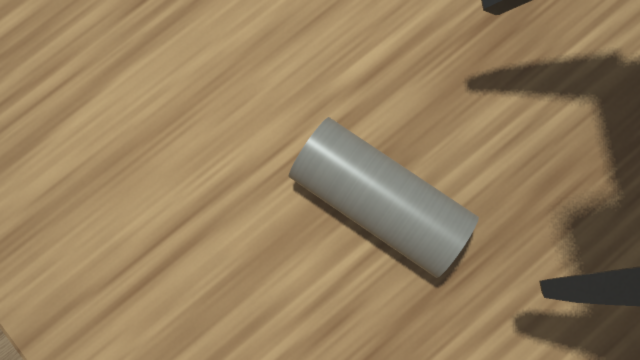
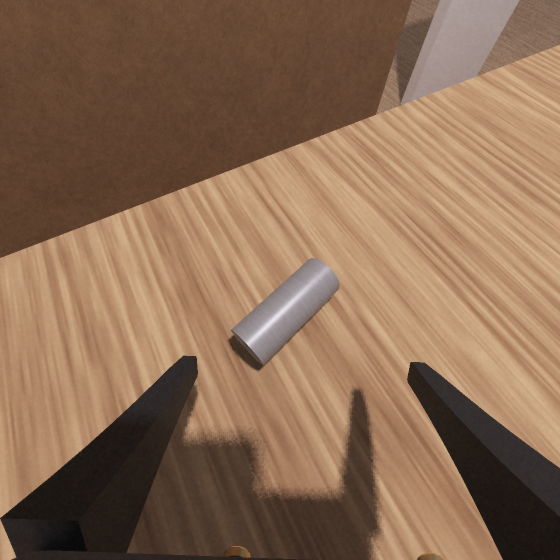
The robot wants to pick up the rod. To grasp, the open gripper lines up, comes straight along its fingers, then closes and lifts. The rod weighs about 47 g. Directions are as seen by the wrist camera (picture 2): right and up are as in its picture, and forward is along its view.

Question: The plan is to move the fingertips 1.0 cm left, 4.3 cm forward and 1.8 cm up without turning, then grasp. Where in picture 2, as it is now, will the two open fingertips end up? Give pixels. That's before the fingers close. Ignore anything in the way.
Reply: [202, 314] and [360, 318]

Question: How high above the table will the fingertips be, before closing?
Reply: 2.7 cm

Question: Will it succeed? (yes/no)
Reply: no

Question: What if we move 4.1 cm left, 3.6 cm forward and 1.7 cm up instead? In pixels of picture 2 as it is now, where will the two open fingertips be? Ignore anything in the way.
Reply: [147, 317] and [311, 321]

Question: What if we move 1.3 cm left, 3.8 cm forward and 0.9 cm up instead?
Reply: [194, 330] and [357, 334]

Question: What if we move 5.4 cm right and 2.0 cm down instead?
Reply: [312, 408] and [524, 414]
